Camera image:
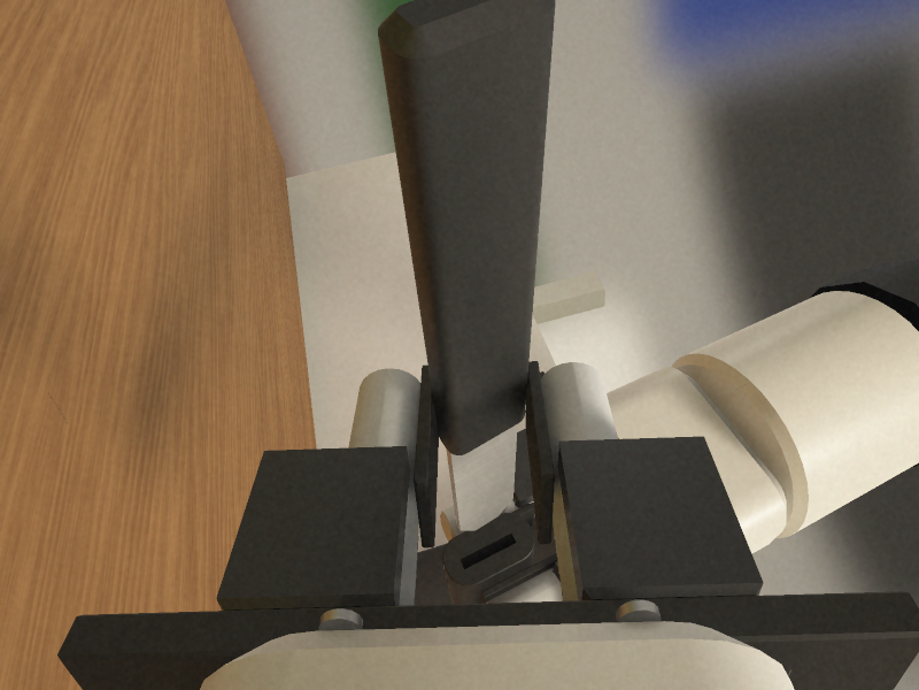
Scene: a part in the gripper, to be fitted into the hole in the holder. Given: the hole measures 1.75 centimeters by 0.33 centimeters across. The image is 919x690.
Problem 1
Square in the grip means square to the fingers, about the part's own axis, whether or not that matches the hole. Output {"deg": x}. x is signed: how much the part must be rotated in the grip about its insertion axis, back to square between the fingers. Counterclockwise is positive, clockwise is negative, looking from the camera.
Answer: {"deg": -31}

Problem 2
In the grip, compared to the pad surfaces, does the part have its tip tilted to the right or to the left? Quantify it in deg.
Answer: 0°

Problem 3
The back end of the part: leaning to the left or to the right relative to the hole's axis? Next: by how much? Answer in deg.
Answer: 0°

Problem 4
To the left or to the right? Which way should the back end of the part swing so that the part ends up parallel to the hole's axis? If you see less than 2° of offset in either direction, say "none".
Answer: none

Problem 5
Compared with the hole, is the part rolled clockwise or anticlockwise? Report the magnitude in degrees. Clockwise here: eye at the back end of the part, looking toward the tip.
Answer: anticlockwise, 5°

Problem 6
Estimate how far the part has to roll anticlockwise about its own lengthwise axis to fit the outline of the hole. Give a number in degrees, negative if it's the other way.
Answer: -5

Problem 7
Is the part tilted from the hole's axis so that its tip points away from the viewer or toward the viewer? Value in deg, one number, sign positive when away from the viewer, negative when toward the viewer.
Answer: 0
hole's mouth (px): [488, 551]
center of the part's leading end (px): [485, 522]
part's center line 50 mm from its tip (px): [482, 437]
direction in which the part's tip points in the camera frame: [0.03, 0.57, 0.82]
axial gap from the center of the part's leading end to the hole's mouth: 24.9 mm
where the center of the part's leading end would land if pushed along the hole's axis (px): [486, 551]
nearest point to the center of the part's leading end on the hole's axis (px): [487, 521]
